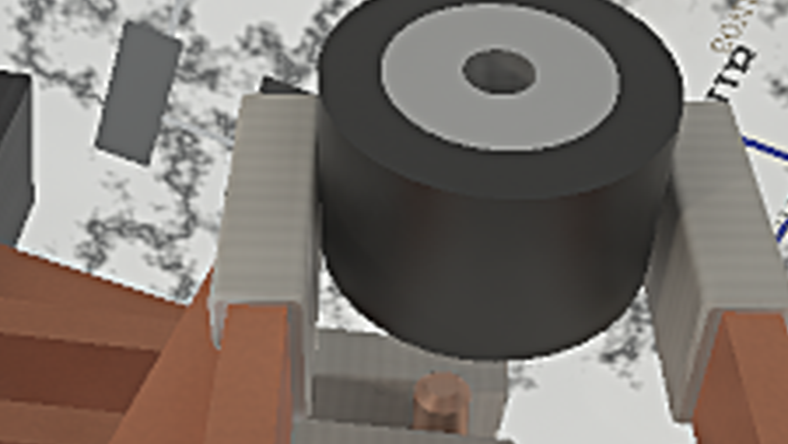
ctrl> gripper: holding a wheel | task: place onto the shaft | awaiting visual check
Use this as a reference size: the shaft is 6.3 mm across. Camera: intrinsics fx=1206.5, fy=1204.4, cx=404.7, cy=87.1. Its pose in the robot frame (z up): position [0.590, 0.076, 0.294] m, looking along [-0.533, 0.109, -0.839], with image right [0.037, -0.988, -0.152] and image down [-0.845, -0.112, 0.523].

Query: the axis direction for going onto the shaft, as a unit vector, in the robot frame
[-1.00, 0.00, 0.00]
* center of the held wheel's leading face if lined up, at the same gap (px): (454, 235)
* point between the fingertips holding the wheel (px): (481, 159)

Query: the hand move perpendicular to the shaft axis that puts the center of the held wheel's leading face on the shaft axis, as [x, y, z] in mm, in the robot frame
[0.0, 2.9, 0.4]
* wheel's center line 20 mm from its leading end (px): (498, 83)
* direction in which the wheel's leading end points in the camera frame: [-0.03, 0.78, 0.63]
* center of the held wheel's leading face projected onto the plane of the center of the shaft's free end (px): (469, 384)

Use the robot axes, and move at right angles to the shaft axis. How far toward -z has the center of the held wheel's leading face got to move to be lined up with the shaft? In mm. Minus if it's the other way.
-0.4

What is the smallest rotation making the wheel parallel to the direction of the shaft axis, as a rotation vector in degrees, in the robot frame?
[0, 7, 0]

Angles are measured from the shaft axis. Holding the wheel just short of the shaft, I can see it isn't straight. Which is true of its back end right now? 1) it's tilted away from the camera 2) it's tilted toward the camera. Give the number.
2

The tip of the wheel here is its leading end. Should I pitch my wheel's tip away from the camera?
No.
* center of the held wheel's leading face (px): (483, 236)

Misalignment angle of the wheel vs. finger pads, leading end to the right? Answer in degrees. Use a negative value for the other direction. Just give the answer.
0.0
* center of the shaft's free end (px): (443, 384)
